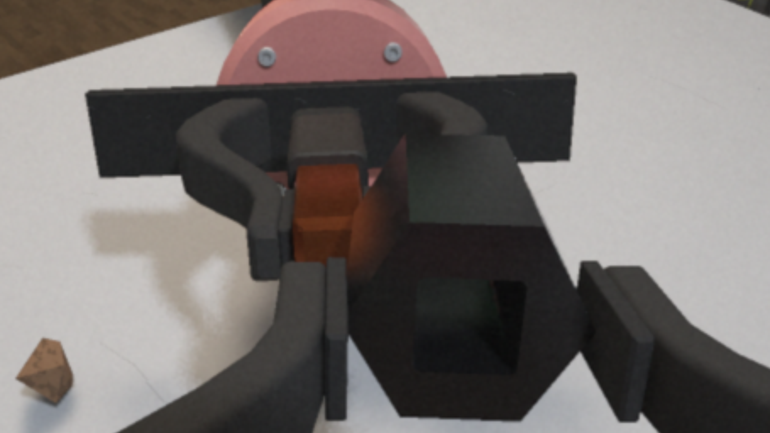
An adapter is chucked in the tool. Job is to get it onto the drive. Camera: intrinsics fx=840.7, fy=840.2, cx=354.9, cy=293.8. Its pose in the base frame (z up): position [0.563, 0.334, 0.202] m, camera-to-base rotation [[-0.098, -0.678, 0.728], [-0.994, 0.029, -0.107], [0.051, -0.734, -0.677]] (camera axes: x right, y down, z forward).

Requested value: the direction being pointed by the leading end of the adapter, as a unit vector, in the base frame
[0.95, -0.15, -0.29]
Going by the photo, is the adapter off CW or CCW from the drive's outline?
It's off 3° CW.
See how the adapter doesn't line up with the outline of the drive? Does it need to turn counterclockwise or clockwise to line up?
counterclockwise
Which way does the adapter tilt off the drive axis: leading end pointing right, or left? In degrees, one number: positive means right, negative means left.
4
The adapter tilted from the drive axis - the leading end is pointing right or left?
Right
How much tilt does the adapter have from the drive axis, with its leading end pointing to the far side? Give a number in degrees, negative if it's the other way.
1
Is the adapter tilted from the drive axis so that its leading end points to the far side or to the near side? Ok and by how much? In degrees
Far side, 1°
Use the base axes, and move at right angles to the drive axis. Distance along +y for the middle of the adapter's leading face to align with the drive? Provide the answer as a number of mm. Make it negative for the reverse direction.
19.2
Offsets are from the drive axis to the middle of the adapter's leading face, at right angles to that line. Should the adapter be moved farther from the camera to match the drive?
Yes
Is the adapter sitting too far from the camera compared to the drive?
No
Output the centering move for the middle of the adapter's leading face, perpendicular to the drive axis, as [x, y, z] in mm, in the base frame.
[-1.4, 19.2, -9.3]
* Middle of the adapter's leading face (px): [448, 214]
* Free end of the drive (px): [330, 254]
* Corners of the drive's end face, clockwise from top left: [298, 227], [360, 225], [362, 280], [302, 283]
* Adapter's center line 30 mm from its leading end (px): [462, 293]
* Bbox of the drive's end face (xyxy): [298, 225, 362, 283]
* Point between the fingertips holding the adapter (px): [460, 295]
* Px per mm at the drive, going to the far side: 5.3
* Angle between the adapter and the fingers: 4°
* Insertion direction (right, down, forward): [-0.04, -0.44, 0.90]
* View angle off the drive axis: 23°
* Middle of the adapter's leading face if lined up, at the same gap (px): [331, 266]
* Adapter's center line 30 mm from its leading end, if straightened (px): [480, 294]
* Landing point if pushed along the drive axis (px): [445, 204]
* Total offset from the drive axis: 21.4 mm
